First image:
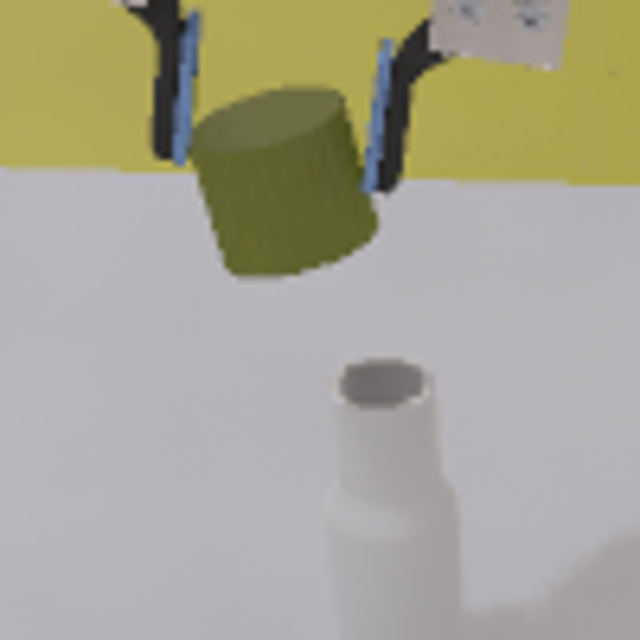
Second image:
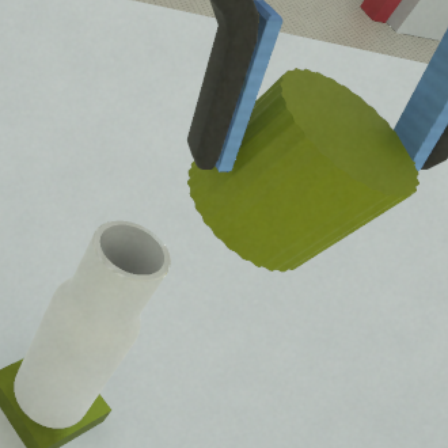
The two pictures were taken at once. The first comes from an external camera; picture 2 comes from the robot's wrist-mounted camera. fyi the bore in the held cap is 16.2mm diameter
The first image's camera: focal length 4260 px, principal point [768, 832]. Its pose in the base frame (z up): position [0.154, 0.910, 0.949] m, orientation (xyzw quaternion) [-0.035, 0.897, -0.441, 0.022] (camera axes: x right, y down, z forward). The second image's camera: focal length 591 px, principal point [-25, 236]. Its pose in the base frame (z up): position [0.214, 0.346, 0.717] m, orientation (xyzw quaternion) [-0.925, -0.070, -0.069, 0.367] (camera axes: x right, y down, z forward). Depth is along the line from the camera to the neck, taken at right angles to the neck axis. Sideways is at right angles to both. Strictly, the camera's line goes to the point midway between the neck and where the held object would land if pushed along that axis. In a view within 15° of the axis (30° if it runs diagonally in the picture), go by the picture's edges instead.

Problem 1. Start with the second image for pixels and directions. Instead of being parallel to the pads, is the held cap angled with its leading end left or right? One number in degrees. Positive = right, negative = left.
-22
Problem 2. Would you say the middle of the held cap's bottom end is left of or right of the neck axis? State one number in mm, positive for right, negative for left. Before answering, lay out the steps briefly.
Leading end at [247, 209], neck at [132, 249]
Gap along the axis ≈ 18.2 mm
Pushed straight on, it lands at [194, 283]
Its miss has a component of 70.6 px right
Scale that way ≈ 5.92 px/mm
Offset = 70.6 / 5.92 = 11.9 mm
Final answer: 11.9
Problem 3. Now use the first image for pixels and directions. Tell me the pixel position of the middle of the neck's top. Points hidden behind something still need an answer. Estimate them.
[382, 383]
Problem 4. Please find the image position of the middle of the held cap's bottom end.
[301, 243]
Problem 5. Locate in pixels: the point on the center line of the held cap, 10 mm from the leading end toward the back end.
[281, 175]
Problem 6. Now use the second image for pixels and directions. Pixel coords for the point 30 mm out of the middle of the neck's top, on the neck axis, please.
[210, 110]
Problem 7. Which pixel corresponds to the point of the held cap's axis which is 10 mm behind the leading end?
[299, 168]
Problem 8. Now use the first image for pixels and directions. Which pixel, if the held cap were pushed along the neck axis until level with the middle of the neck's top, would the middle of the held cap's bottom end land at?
[311, 359]
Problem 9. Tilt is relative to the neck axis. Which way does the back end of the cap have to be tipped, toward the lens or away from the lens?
Toward the lens
